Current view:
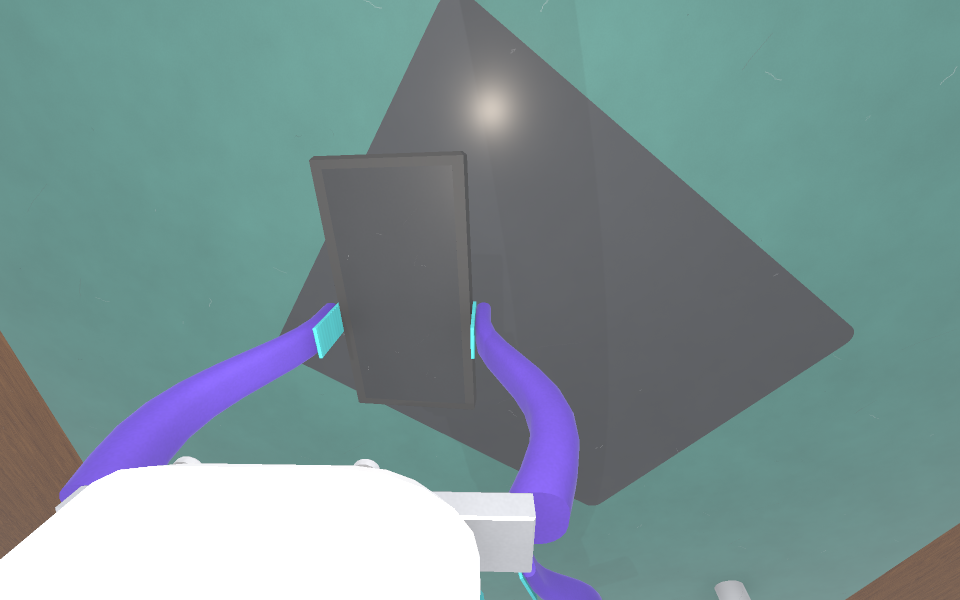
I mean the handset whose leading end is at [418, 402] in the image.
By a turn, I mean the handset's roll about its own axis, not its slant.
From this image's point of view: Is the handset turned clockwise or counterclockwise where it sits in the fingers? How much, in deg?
5° clockwise

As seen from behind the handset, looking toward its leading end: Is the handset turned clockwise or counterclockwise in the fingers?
clockwise

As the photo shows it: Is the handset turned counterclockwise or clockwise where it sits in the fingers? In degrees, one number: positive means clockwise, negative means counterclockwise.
+5

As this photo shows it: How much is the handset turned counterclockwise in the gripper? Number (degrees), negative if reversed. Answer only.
-5
